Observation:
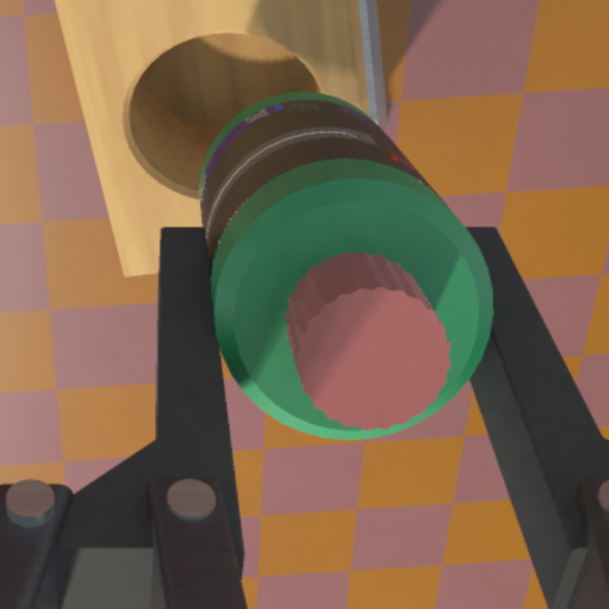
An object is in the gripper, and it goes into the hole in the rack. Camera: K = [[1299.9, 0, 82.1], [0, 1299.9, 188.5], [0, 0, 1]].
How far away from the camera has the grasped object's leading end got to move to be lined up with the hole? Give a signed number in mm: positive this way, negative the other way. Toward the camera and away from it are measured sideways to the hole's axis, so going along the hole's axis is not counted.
-1.7

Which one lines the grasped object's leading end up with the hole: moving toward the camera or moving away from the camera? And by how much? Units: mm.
1.7 mm toward

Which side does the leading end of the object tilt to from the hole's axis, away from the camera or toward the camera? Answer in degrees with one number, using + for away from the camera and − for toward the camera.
23

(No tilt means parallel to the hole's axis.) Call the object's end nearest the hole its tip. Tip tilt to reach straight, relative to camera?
23° toward the camera.

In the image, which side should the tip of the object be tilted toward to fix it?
Right
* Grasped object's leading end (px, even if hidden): (298, 187)
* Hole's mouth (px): (225, 120)
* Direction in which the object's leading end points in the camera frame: [0.06, -0.24, 0.97]
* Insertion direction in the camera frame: [0.08, -0.60, 0.79]

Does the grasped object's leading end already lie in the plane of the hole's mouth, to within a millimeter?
No
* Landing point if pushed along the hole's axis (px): (293, 126)
